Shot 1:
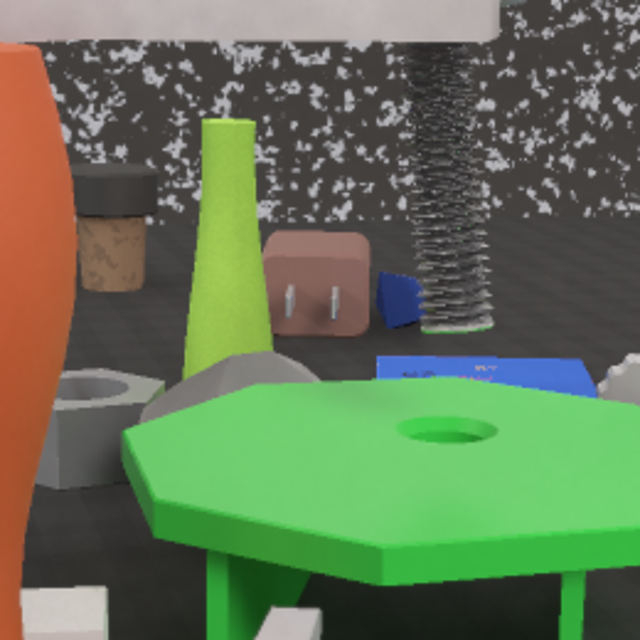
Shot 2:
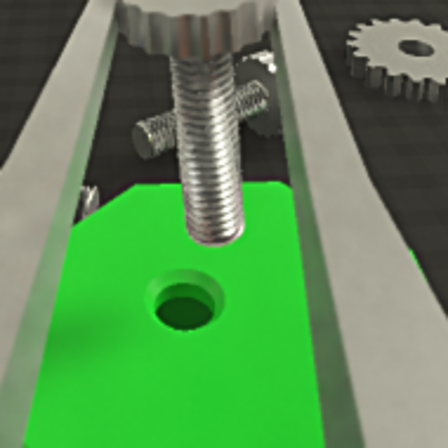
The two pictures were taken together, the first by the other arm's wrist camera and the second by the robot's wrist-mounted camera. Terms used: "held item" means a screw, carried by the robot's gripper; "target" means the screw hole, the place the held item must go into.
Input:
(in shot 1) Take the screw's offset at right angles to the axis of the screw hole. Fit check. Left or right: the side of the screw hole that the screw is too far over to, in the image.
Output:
Right

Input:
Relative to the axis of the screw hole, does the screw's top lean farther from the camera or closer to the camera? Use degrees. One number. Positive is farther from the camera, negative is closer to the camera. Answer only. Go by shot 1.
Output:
6

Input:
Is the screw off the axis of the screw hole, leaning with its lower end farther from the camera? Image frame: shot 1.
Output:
no

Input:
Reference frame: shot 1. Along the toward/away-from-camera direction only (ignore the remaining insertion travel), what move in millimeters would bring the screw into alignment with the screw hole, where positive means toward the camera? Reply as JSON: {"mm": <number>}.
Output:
{"mm": -5.1}

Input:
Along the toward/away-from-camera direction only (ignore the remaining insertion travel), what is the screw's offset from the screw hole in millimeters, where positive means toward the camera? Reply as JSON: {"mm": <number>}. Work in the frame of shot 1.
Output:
{"mm": 5.1}

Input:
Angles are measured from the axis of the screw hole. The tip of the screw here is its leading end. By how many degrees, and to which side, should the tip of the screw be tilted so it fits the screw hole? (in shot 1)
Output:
6° to the left

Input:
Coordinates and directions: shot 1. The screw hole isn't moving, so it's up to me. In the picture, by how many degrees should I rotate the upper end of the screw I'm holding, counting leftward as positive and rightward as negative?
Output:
-6°

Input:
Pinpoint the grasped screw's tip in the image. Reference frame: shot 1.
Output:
[457, 329]

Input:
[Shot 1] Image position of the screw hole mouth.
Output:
[446, 429]

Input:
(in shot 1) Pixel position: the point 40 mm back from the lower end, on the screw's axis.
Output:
[437, 67]

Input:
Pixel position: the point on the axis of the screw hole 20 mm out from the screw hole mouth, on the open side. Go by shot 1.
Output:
[450, 307]

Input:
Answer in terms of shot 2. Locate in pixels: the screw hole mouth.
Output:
[184, 298]

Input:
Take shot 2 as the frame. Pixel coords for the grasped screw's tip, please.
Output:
[215, 227]

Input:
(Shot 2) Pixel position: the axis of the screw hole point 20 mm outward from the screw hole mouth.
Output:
[189, 216]

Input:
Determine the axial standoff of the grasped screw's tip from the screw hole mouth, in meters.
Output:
0.0176 m

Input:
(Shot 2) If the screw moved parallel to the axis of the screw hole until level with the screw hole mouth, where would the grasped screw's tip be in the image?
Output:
[210, 298]

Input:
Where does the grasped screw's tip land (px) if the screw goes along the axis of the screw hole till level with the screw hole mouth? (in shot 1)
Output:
[453, 437]
